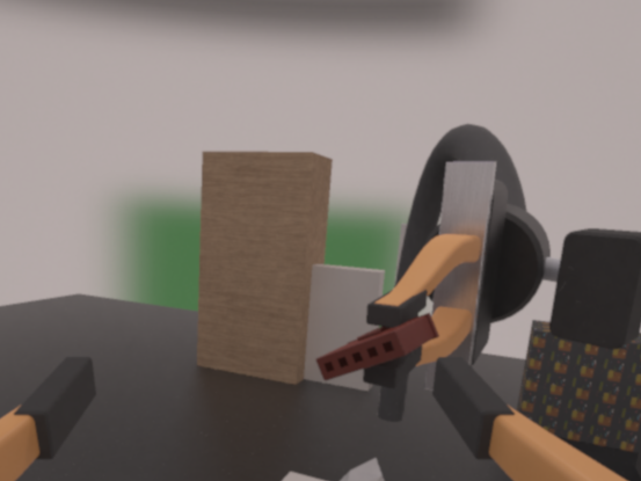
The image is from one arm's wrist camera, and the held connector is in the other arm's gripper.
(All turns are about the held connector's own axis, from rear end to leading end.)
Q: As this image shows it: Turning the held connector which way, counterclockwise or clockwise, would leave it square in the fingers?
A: clockwise
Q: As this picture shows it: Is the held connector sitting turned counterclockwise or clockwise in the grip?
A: counterclockwise
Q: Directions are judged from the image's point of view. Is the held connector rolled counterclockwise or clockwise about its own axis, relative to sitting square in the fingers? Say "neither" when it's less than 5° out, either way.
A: counterclockwise
